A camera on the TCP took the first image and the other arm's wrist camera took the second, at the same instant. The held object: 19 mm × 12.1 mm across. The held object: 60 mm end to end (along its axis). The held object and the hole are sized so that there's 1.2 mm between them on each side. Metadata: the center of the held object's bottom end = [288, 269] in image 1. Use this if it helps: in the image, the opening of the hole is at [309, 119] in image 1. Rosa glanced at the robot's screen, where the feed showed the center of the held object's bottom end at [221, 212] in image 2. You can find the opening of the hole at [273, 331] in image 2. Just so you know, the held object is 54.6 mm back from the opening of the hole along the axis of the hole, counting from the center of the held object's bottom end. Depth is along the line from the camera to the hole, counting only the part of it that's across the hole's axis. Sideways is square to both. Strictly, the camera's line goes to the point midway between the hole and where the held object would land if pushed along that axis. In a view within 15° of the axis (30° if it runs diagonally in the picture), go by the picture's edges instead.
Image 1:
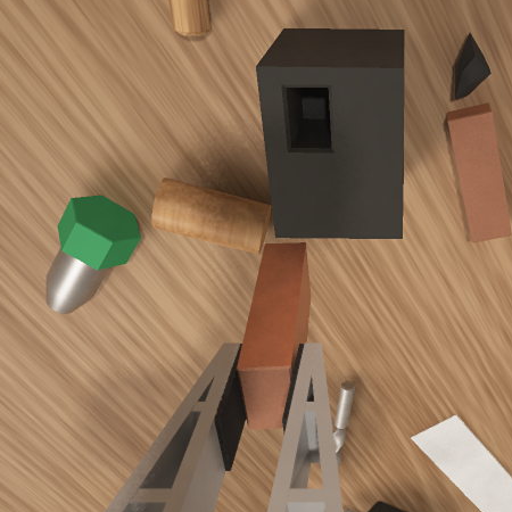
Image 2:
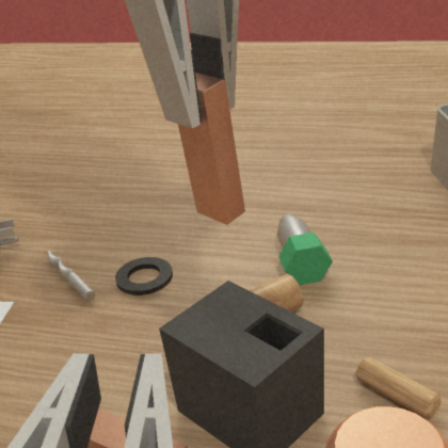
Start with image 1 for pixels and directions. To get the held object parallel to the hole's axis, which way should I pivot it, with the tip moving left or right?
Right

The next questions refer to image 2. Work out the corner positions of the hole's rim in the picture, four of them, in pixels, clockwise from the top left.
[246, 330], [266, 315], [300, 332], [280, 348]

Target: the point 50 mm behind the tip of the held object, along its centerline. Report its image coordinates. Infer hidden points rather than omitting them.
[201, 106]

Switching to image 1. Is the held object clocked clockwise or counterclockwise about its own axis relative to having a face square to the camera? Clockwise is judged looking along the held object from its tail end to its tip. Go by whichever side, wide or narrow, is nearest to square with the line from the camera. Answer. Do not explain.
Counterclockwise

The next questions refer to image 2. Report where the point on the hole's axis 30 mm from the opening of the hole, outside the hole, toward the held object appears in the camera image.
[269, 281]

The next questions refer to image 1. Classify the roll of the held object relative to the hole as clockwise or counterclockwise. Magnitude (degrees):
Counterclockwise, 0.6°

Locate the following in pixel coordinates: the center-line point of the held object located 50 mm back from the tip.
[273, 372]

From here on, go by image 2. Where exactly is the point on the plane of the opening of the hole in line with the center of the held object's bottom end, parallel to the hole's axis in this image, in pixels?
[232, 307]

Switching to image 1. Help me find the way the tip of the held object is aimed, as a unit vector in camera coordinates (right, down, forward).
[-0.07, -0.56, 0.82]

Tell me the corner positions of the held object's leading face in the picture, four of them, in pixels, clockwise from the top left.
[267, 244], [304, 243], [309, 293], [273, 295]

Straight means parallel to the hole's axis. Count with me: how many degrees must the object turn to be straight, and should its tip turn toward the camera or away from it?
1.5 degrees, toward the camera.

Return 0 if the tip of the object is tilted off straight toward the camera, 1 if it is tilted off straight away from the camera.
1

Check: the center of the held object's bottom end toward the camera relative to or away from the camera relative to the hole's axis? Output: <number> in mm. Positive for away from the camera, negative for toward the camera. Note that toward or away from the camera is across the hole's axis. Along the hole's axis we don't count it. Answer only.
27.3

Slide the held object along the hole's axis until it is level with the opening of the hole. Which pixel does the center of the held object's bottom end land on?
[310, 195]

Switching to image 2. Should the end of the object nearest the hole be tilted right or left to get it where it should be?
left

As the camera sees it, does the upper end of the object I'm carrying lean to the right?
No
